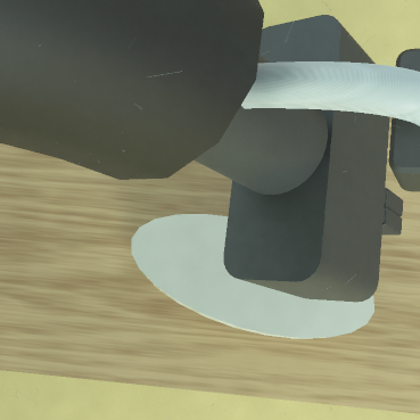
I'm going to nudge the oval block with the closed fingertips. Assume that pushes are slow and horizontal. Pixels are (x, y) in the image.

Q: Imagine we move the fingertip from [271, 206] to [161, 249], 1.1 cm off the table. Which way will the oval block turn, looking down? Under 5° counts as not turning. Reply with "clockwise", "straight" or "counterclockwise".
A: counterclockwise
